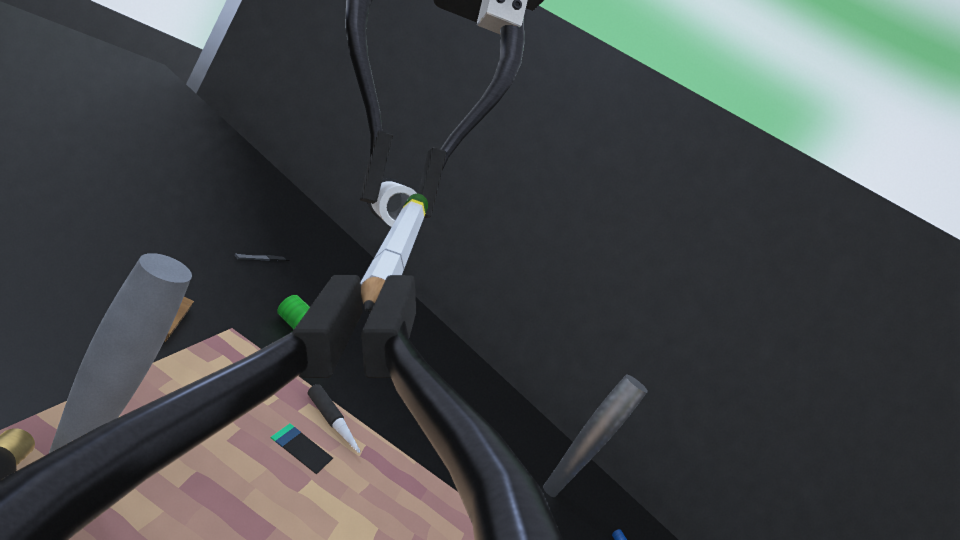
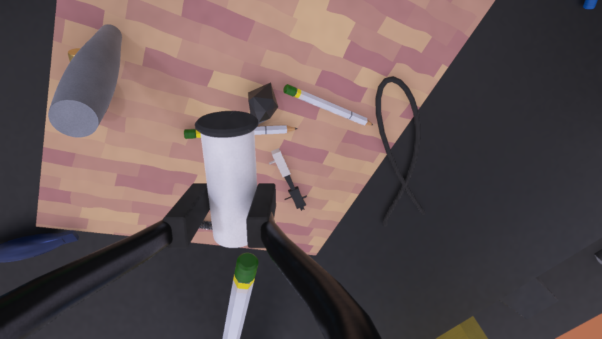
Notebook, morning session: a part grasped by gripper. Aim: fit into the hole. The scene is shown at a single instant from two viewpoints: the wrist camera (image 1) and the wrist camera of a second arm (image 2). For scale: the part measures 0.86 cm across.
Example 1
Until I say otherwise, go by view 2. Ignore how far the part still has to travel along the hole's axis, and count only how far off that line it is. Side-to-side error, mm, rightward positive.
4 mm
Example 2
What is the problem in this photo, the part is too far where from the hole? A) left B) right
B
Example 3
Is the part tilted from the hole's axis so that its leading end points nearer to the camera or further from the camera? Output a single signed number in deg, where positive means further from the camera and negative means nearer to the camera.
-14.4
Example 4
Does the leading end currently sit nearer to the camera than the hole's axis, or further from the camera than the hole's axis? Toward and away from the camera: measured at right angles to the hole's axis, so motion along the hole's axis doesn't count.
nearer
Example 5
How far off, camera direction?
4 mm too close to the camera.
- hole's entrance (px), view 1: [401, 207]
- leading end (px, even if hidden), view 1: [417, 203]
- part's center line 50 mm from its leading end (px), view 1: [400, 239]
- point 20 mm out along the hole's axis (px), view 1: [408, 212]
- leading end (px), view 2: [248, 260]
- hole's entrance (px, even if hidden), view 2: [236, 233]
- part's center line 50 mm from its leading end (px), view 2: [234, 322]
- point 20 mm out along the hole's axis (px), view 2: [240, 272]
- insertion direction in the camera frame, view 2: [0.01, -0.89, -0.45]
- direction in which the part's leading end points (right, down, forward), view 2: [0.22, -0.75, -0.62]
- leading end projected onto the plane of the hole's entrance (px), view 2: [246, 238]
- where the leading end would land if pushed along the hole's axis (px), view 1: [413, 201]
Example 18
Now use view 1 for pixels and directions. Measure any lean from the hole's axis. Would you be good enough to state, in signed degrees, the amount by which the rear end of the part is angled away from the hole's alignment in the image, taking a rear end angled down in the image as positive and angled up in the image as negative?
+8.1°
